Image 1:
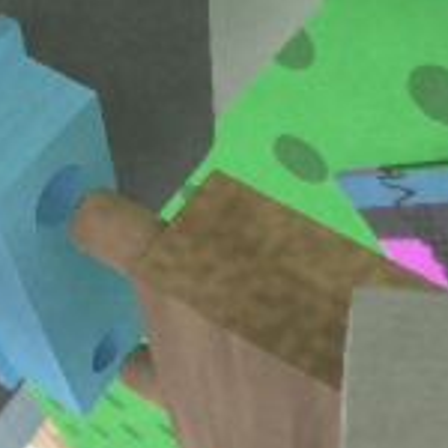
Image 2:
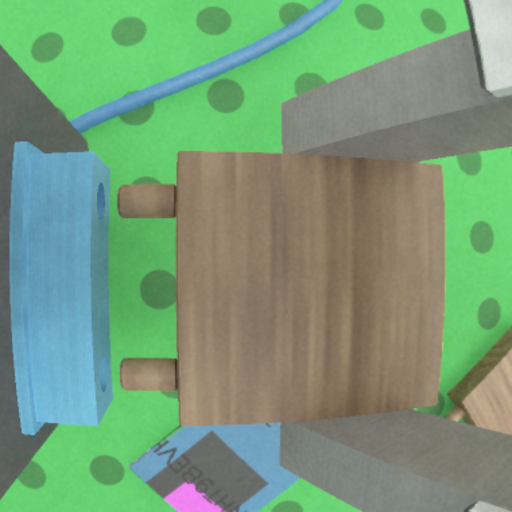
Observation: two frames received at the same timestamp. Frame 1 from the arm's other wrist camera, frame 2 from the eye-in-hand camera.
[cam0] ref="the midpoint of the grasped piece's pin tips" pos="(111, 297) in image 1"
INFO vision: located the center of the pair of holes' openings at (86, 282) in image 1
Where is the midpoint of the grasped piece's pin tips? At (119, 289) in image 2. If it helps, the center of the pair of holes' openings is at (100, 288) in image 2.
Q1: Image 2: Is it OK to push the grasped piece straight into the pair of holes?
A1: Yes. It's lined up and straight, so push it straight in.
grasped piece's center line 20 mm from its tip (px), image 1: (256, 382)
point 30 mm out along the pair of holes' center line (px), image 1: (306, 410)
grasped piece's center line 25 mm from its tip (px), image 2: (247, 288)
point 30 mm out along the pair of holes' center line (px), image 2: (253, 288)
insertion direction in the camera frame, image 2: [-1.00, 0.00, -0.10]
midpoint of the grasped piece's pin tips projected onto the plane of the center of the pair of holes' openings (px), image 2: (100, 288)
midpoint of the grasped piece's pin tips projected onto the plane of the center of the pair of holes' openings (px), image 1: (86, 282)
